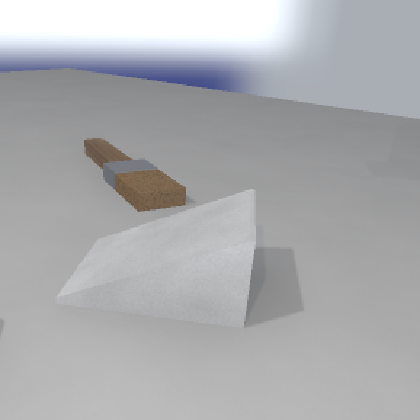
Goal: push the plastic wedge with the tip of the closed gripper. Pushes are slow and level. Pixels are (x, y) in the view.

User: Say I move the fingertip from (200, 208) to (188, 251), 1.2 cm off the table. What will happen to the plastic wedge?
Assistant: It slides along with almost no turn.
